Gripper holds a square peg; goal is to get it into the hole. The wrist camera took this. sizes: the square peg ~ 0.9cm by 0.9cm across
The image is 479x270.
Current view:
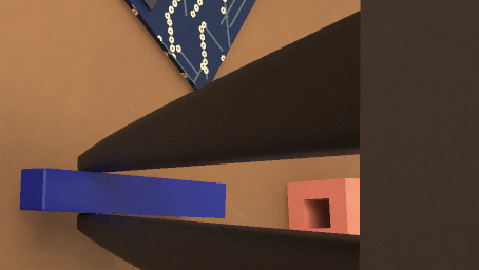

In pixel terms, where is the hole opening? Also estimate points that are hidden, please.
[316, 213]
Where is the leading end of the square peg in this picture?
[213, 200]
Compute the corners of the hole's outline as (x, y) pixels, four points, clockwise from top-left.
[303, 199], [329, 198], [330, 228], [304, 228]
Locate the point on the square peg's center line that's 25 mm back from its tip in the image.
[145, 196]
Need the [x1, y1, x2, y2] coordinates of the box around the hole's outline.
[303, 198, 330, 228]
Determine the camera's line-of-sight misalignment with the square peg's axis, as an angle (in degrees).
40
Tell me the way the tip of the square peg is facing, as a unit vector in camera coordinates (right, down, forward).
[0.76, 0.05, 0.64]
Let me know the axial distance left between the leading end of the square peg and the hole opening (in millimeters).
54.2
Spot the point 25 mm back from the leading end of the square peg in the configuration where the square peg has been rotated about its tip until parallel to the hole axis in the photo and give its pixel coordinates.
[145, 201]
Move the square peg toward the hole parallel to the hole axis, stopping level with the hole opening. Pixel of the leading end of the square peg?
[327, 200]
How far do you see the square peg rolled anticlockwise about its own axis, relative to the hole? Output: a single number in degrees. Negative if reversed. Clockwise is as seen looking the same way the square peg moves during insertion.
-4
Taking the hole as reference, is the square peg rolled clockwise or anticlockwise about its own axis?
clockwise
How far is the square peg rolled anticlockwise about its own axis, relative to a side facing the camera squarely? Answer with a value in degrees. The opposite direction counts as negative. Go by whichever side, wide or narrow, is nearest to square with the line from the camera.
2
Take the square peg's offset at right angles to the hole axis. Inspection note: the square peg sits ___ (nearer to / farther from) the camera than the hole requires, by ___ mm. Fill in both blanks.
Nearer to, 3.9 mm
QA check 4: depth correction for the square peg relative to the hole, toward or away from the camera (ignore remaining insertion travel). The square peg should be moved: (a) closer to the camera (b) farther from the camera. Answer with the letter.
b
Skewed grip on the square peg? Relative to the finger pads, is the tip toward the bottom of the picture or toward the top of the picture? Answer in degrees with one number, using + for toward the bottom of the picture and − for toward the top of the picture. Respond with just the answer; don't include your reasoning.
3
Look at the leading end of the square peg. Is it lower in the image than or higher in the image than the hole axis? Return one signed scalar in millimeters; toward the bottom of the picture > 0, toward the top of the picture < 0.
-4.1
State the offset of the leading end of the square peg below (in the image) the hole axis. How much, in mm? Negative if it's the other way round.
-4.1
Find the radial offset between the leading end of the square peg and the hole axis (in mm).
5.6
